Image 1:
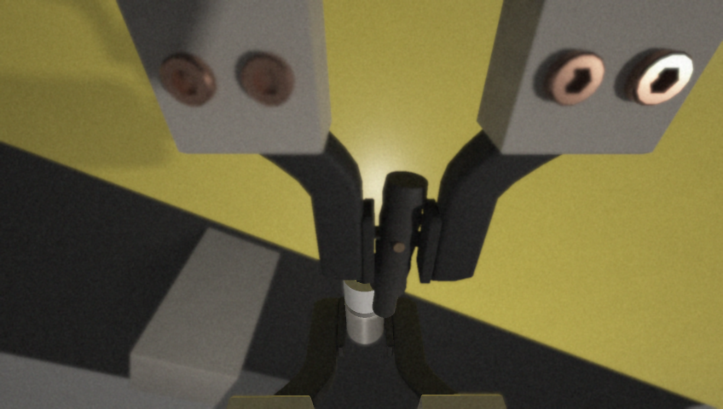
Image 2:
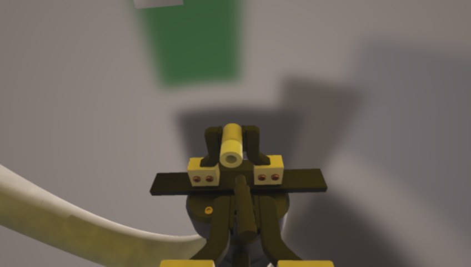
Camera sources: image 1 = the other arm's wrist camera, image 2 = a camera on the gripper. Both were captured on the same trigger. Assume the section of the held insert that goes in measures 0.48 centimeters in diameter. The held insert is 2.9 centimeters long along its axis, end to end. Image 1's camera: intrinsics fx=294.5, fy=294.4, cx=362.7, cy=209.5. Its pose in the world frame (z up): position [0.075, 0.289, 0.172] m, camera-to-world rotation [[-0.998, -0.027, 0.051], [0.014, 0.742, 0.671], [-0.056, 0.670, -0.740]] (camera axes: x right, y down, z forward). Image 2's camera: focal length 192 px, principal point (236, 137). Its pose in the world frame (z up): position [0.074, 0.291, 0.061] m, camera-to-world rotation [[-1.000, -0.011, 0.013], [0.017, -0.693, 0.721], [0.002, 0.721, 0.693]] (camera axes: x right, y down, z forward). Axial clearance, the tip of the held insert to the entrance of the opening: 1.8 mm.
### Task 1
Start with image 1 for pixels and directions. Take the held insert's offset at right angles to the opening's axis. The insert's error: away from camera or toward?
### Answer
Toward the camera.
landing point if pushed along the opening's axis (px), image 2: (240, 175)
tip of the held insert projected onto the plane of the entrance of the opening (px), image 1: (383, 313)
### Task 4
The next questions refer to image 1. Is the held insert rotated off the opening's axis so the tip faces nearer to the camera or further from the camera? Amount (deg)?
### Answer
nearer, 6.5°
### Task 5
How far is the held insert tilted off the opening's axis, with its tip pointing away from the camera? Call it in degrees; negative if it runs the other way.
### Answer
-6.5
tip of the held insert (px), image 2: (240, 178)
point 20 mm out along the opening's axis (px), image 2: (228, 197)
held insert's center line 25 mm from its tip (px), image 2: (246, 224)
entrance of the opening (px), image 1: (364, 274)
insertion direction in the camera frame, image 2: [0.02, -0.62, 0.78]
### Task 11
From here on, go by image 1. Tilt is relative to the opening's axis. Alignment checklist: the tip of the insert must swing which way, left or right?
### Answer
right
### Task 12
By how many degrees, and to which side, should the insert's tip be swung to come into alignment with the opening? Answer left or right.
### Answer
5.5 degrees, right
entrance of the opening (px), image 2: (231, 159)
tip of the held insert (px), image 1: (383, 308)
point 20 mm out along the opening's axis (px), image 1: (364, 206)
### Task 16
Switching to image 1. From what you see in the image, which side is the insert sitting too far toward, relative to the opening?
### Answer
The right
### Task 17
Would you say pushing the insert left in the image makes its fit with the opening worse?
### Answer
No
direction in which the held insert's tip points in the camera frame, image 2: [-0.08, -0.53, 0.85]
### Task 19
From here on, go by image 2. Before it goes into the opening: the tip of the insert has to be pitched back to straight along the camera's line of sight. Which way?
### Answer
Toward the lens
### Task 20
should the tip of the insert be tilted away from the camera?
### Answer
no
